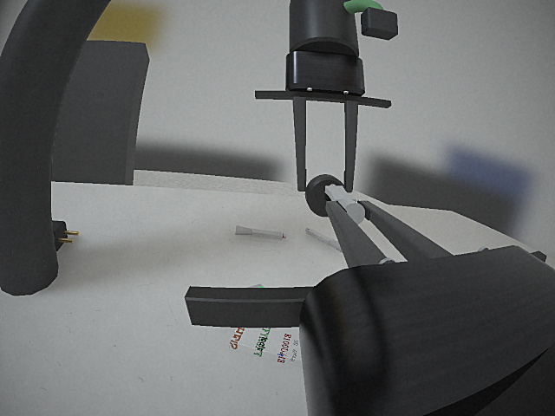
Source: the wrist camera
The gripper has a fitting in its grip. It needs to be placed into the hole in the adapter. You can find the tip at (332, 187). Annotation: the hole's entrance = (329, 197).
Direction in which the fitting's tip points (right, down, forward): [0.04, -0.29, 0.96]
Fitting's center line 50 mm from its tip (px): (346, 204)

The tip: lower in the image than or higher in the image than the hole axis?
Higher

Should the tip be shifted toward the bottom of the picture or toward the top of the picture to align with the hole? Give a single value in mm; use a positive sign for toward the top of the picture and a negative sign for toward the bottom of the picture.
-11.1
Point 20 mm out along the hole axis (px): (334, 203)
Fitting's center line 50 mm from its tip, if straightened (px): (350, 204)

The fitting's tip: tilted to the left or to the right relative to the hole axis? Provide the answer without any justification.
Right

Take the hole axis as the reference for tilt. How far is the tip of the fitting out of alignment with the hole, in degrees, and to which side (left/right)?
3 degrees, right
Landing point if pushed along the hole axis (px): (329, 184)

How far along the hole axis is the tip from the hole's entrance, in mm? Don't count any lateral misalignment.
Unclear at this size: roughly 2 to 25 mm. A closer look would help.
